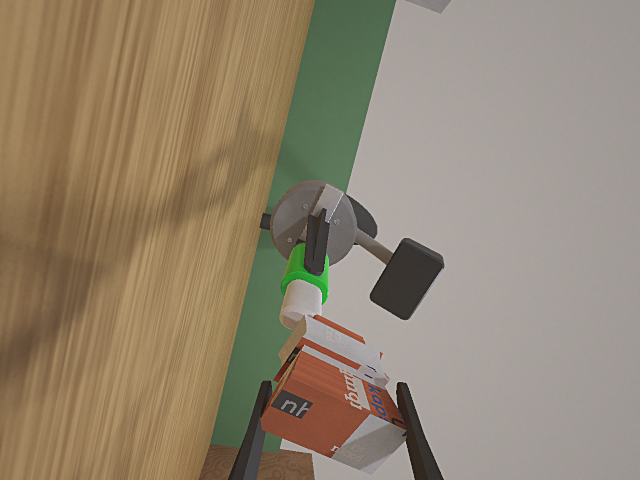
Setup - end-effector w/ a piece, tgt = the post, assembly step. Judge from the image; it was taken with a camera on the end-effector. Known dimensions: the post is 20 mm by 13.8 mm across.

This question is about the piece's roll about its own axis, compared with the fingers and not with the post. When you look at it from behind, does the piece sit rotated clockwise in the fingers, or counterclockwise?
clockwise

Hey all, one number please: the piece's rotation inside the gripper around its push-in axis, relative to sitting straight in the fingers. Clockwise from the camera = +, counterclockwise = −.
32°

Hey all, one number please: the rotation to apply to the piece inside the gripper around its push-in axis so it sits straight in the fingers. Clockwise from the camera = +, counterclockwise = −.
-32°

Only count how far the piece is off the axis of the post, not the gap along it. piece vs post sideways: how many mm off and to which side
14 mm, right

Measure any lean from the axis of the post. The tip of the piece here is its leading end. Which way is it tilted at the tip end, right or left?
left

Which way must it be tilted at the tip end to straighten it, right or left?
right

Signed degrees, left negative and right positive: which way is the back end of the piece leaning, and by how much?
+2°

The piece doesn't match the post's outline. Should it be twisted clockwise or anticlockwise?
anticlockwise

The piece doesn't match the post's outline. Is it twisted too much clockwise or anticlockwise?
clockwise

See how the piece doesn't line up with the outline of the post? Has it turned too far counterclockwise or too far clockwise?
clockwise

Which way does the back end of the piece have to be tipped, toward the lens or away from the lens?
Away from the lens

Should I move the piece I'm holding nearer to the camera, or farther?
I should move it nearer.

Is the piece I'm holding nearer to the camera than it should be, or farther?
It's farther than it should be.
